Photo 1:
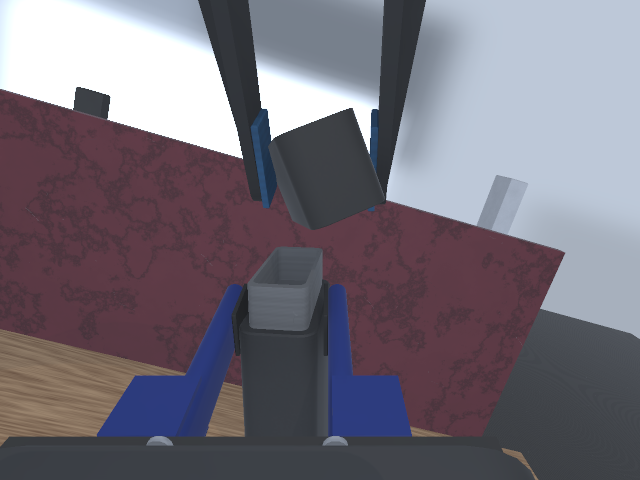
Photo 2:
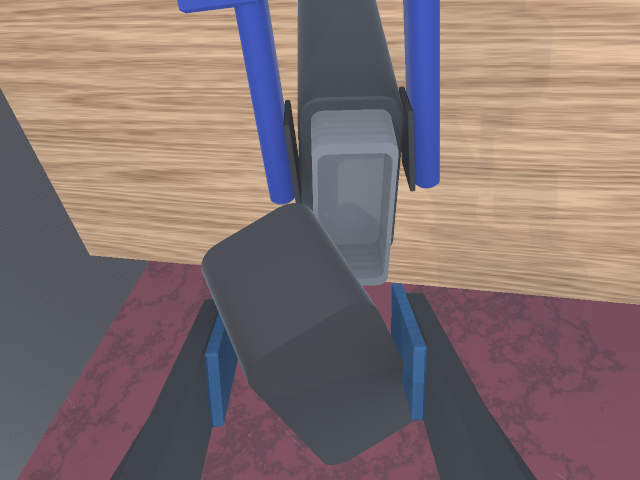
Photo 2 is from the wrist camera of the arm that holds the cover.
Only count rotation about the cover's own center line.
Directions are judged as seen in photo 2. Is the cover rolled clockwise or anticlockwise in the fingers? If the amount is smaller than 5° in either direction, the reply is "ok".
anticlockwise
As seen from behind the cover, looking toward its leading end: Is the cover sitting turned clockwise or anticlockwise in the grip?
anticlockwise
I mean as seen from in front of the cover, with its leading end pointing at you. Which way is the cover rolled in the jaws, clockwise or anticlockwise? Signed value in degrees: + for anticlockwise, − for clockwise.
-19
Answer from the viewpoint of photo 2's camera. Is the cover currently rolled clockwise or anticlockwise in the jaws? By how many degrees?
19° anticlockwise
